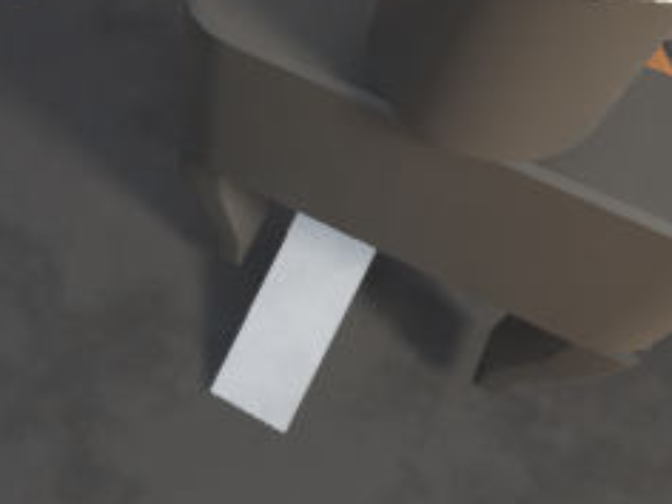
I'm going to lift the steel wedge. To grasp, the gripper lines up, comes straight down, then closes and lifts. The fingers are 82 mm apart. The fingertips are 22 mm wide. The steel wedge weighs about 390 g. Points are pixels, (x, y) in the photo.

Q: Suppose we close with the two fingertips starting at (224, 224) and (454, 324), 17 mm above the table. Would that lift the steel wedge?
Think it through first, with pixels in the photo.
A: Way in: clear.
The fingers overlap it by 23 mm from their tips.
Width at the pads: 26 mm
Once gripped, the pads press on it head-on.
Weight: about 390 g
Center of mass: (317, 274), 4 mm horizontally from the middle of where it's gripped
The pads can hold that.
Answer: Yes.
